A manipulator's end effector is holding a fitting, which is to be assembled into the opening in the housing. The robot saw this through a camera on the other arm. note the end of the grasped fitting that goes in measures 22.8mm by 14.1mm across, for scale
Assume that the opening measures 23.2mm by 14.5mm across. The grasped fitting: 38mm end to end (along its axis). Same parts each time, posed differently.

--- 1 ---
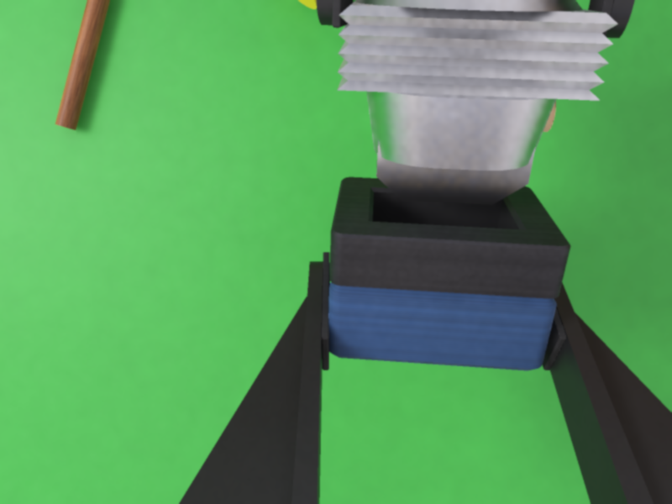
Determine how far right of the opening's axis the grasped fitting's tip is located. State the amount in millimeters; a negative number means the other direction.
0.0
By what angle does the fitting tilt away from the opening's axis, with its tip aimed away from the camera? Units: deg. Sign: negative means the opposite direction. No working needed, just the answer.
0
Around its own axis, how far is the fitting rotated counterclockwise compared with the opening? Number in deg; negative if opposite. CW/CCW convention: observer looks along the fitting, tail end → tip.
0
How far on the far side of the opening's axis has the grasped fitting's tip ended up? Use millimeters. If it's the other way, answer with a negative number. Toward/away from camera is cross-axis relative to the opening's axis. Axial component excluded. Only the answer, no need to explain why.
-0.1
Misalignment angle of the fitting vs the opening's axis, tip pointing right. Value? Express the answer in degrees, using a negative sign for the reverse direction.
0

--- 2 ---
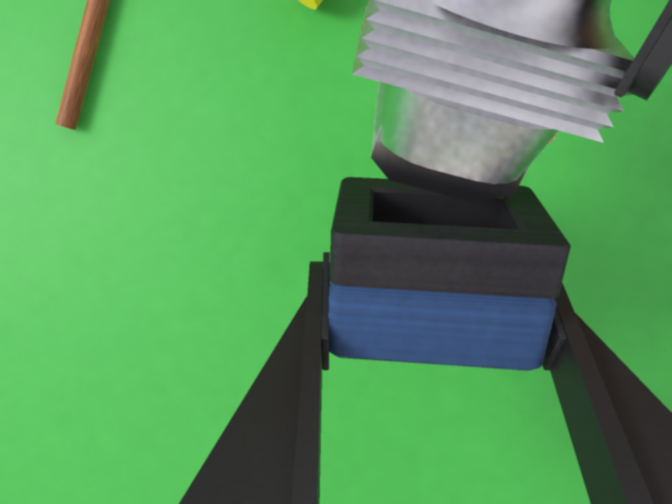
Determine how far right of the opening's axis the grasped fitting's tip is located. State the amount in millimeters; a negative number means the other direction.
-2.4
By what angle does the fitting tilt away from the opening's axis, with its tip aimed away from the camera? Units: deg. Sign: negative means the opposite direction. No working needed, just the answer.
12
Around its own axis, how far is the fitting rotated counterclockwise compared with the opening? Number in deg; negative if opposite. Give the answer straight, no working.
0
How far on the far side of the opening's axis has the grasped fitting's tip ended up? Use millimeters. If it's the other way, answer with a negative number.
1.2
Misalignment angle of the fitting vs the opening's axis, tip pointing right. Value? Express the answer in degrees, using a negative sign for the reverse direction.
-14

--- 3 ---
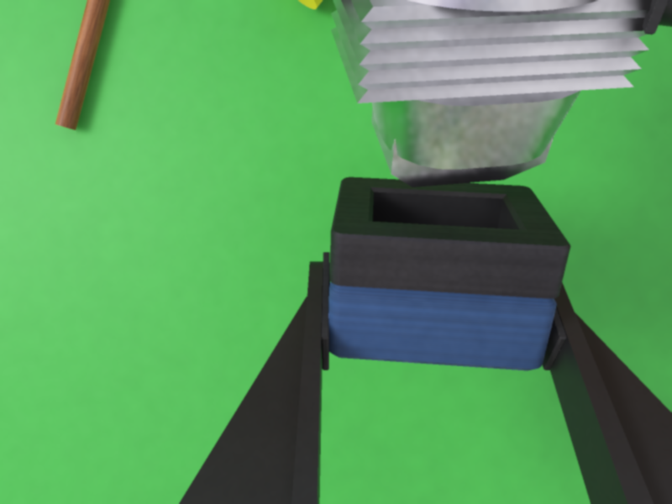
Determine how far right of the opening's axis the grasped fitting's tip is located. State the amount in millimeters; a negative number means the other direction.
0.4
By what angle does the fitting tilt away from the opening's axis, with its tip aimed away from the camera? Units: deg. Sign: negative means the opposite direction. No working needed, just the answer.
17
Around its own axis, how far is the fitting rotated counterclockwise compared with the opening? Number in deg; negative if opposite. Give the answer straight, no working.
13
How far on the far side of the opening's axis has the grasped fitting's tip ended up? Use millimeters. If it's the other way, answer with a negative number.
-3.1
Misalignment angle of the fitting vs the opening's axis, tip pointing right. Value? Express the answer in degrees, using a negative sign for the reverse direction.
-3

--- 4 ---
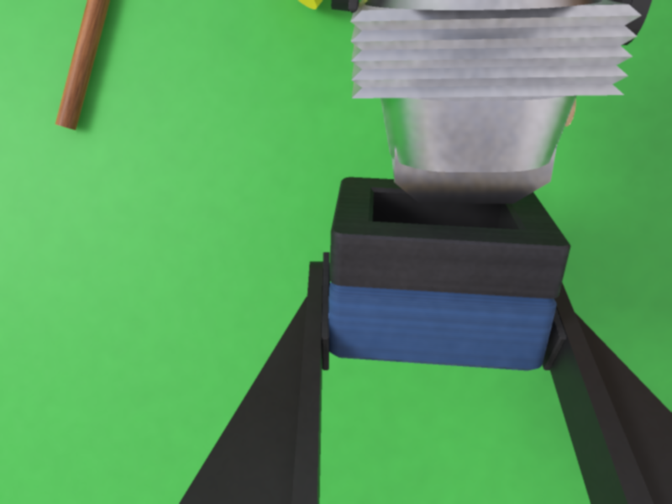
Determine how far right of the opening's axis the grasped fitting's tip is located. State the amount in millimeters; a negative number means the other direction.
3.0
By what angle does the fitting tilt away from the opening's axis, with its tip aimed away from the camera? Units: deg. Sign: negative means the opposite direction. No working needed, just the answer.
2
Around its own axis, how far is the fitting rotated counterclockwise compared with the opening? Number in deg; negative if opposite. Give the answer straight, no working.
1
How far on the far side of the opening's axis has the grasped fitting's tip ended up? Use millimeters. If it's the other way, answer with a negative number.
-1.3
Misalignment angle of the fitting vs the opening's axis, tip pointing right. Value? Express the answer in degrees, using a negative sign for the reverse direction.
2

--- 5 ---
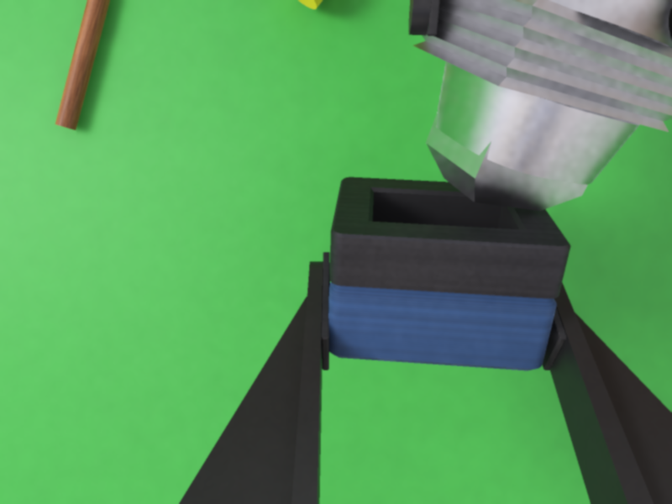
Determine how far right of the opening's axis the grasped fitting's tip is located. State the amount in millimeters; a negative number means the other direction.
7.8
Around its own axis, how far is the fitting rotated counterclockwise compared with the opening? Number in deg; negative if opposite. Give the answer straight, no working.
28
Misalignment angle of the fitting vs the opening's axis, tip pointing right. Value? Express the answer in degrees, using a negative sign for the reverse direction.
-15

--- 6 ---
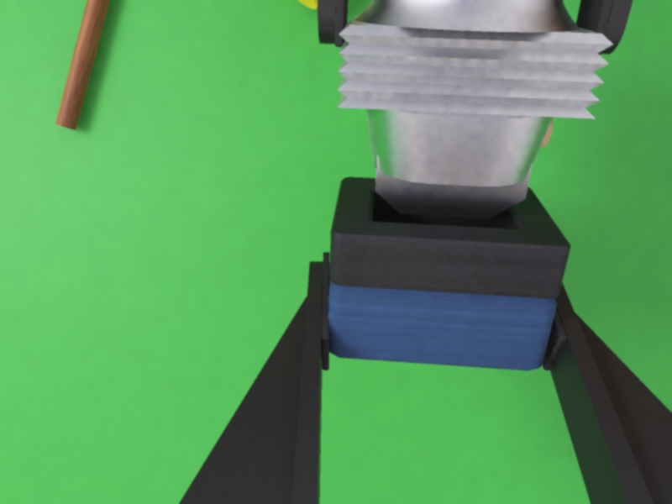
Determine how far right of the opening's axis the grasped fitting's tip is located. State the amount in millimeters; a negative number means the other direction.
0.0
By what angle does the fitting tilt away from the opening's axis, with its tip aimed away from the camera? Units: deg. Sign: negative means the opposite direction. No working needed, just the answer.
0
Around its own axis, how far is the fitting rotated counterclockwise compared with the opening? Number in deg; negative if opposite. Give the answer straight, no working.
0
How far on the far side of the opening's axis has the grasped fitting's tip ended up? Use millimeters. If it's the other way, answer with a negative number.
0.0
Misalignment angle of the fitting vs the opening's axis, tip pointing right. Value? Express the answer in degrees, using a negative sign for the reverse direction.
0

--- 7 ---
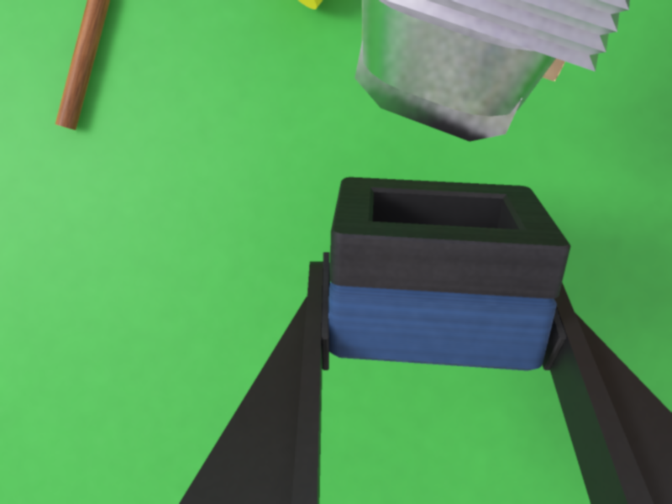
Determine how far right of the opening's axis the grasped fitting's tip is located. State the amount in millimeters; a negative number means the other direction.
-3.2
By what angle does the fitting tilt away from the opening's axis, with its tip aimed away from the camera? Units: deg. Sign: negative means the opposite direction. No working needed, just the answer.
18
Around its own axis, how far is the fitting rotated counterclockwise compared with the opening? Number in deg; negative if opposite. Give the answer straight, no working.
-17
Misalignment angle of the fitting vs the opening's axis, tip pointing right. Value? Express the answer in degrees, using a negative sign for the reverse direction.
-12

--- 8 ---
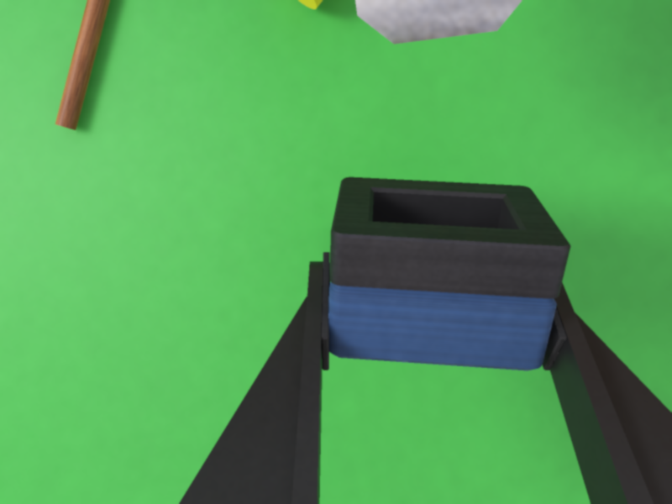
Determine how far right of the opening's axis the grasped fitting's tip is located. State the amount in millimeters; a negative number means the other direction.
-2.3
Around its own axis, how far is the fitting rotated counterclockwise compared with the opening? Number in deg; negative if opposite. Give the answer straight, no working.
-11
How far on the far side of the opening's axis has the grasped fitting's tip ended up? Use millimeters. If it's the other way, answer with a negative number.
0.2
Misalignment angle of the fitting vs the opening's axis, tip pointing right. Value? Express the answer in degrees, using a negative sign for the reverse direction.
10
